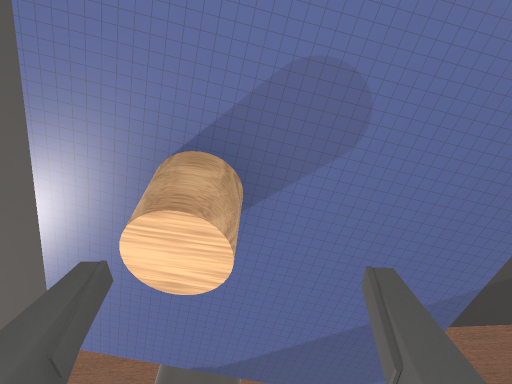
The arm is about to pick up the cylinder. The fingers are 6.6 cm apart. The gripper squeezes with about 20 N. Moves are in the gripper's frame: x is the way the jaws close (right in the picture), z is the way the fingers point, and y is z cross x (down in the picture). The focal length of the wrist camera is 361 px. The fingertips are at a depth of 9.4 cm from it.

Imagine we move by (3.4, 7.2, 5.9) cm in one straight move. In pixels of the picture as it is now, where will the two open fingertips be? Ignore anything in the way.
(254, 287) and (387, 290)

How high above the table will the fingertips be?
6.7 cm

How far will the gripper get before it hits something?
All the way
